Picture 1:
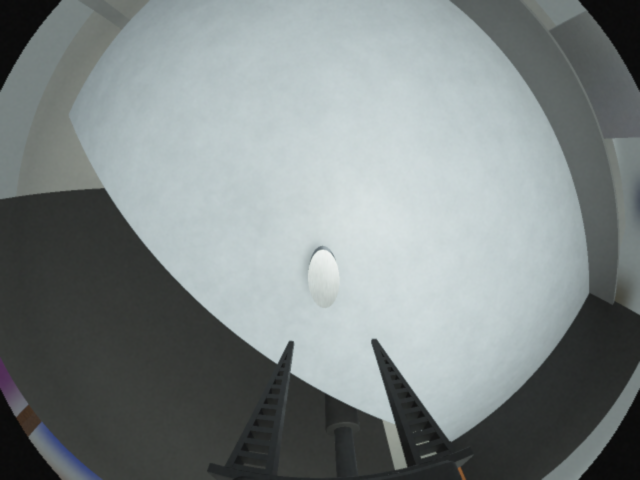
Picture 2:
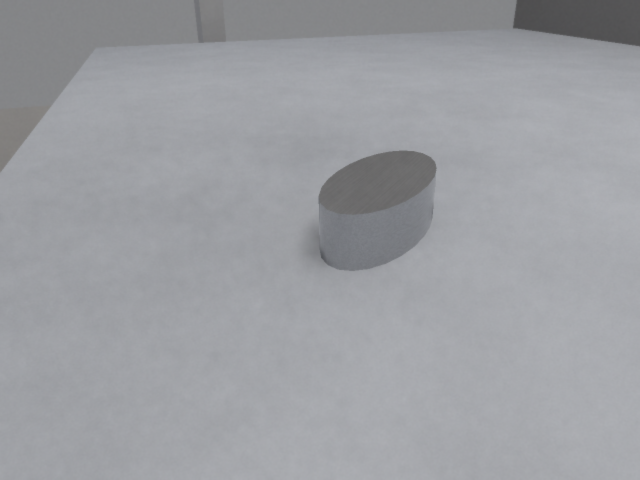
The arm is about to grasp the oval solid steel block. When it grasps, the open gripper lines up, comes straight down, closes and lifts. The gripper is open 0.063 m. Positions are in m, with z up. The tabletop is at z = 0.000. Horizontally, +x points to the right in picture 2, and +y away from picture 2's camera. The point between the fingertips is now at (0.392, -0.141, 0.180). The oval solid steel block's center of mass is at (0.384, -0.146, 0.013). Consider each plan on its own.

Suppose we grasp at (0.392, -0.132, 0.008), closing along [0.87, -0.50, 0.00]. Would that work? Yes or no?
Yes

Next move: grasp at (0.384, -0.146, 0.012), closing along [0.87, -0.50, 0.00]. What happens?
It's held firmly, and lifts cleanly.

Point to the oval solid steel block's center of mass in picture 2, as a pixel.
(380, 203)

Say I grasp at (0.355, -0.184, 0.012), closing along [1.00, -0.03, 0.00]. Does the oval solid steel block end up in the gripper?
No

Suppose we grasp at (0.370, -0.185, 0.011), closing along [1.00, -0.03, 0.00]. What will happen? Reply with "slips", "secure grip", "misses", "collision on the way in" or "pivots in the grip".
slips

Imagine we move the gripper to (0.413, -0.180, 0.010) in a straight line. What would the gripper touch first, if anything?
The oval solid steel block

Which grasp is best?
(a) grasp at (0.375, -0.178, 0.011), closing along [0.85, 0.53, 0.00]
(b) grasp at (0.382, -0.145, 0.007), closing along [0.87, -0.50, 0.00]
(b)
